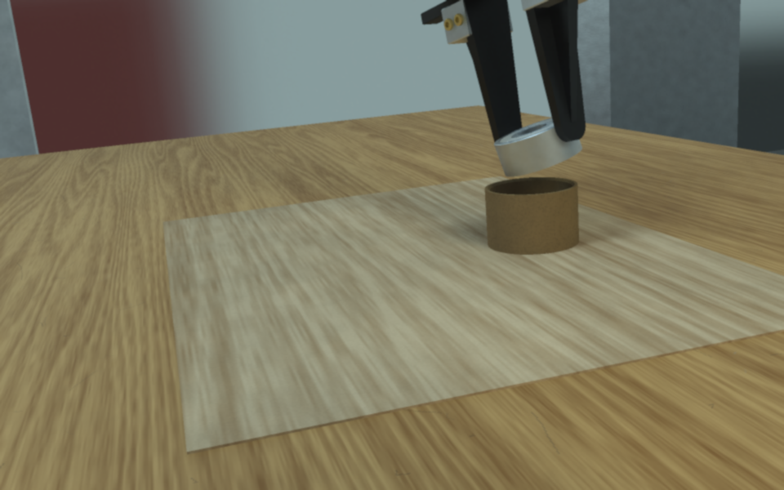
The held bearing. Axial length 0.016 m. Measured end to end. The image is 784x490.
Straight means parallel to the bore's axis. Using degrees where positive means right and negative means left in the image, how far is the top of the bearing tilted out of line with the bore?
-17°
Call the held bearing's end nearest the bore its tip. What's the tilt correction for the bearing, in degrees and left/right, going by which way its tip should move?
17° left
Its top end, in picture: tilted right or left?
left
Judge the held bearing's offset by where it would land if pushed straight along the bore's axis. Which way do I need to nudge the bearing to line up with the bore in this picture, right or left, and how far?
Left, 6 mm
